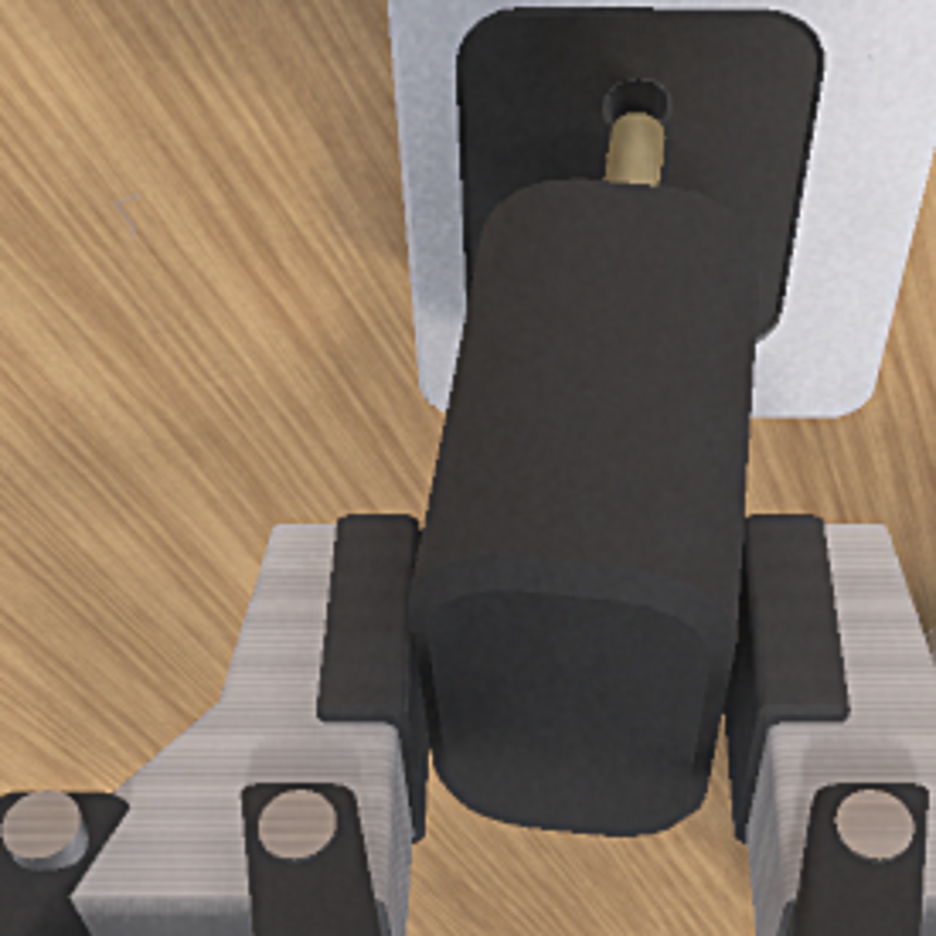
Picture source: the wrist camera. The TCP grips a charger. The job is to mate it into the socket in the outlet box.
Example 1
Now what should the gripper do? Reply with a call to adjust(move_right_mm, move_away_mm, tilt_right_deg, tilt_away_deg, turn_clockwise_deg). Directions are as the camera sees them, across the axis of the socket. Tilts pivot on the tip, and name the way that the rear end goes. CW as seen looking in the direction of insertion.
adjust(-0.1, 0.0, 7, -4, 1)
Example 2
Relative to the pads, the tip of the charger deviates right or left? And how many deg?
right, 6.9°
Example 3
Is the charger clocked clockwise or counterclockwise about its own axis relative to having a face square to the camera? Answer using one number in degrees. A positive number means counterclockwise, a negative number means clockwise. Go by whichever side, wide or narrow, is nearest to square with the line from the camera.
3.1
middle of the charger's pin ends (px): [633, 214]
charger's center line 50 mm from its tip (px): [568, 720]
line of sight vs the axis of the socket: 38.9°
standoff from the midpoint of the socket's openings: 2 mm
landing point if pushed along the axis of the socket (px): [633, 199]
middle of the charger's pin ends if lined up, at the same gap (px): [632, 214]
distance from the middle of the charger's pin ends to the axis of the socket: 0 mm
